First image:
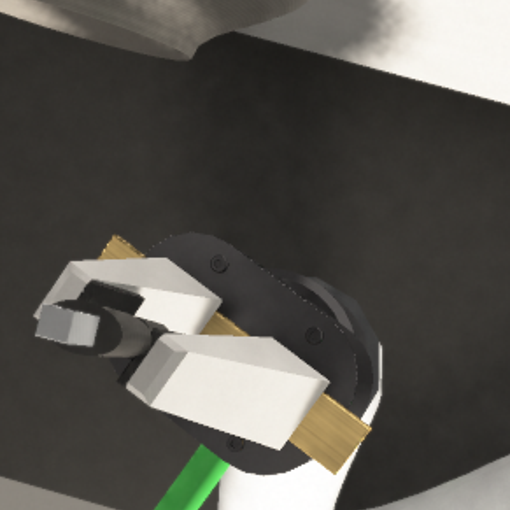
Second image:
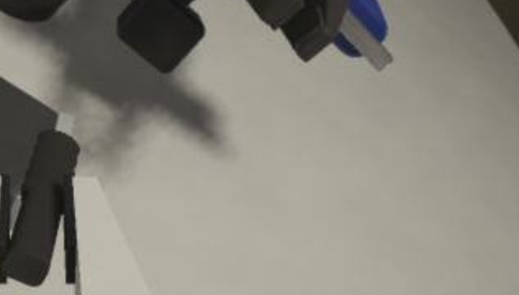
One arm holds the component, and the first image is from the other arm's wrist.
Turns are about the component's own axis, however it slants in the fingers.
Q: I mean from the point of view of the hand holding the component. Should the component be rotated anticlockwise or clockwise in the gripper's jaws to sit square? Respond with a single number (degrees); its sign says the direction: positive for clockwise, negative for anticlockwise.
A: -22.2
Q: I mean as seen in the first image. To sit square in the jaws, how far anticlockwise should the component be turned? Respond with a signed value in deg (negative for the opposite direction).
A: -22.2
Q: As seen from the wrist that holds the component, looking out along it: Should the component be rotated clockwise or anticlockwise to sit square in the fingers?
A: anticlockwise
